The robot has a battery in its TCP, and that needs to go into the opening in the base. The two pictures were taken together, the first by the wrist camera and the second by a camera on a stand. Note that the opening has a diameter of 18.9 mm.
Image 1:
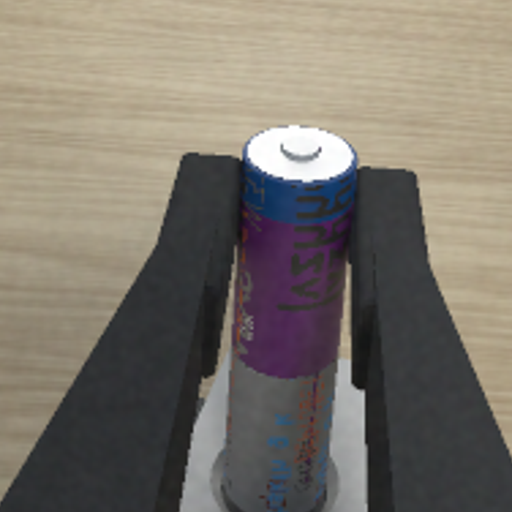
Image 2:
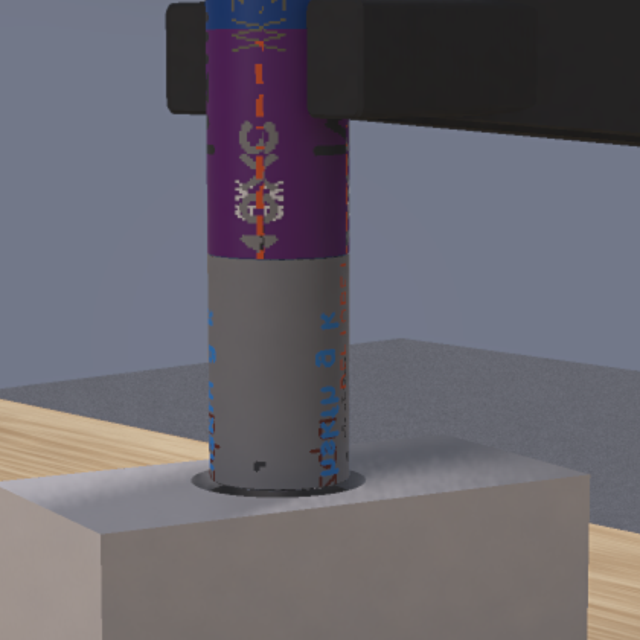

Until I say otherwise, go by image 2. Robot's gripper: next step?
It's lined up and straight, so push it straight in.
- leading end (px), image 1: [274, 478]
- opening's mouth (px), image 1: [274, 478]
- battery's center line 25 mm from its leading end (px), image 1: [283, 361]
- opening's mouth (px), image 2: [278, 479]
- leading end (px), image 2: [279, 478]
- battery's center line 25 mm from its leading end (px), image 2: [278, 288]
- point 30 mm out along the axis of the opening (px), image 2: [277, 250]
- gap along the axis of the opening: 0.02 cm
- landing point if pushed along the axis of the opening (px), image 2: [279, 479]
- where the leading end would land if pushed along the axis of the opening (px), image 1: [274, 478]
